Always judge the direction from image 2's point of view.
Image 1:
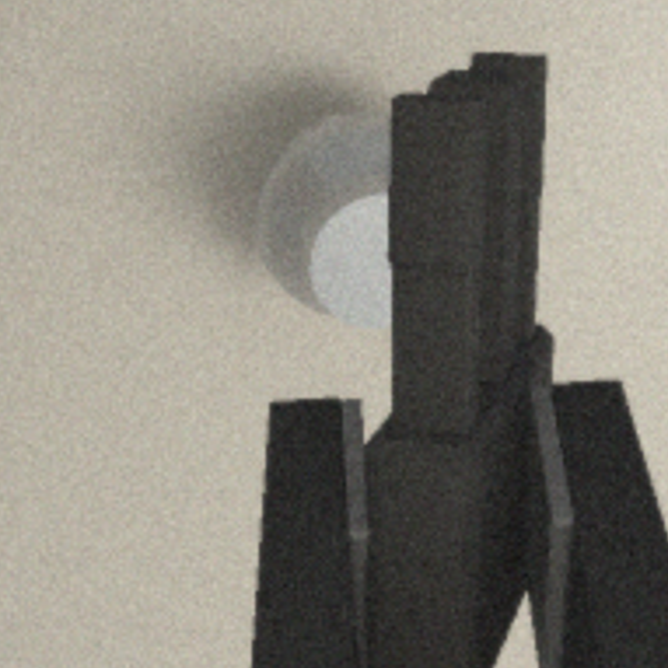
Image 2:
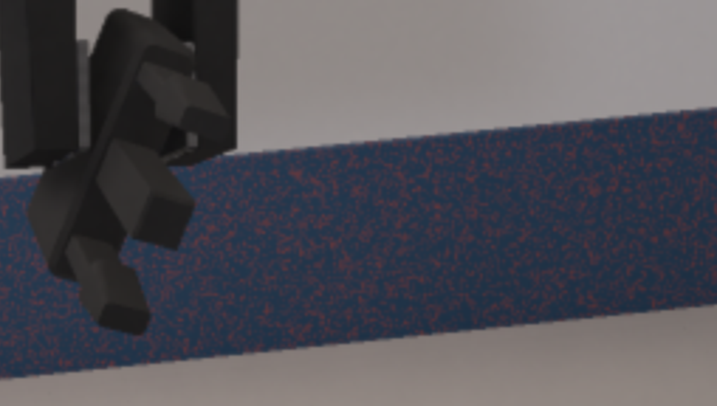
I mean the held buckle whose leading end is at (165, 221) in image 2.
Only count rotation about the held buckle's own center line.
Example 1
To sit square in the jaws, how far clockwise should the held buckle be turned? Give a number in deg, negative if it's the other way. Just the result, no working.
-17
